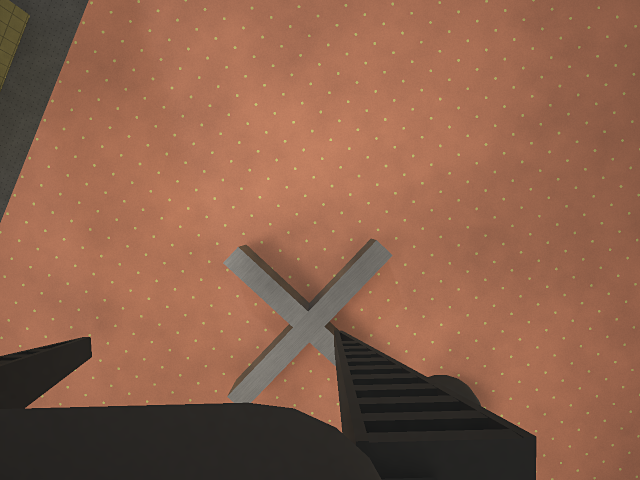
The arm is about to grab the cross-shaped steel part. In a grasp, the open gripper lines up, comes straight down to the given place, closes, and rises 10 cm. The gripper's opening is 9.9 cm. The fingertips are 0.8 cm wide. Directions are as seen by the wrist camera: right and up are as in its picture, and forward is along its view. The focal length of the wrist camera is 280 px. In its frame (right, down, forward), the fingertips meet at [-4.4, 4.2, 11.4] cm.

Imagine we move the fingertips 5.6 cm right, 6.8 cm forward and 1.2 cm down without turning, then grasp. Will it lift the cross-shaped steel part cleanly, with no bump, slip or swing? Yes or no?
Yes

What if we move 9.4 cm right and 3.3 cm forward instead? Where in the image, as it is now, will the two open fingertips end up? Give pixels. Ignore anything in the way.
[320, 322] and [509, 318]

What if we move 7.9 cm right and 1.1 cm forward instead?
[288, 337] and [510, 332]
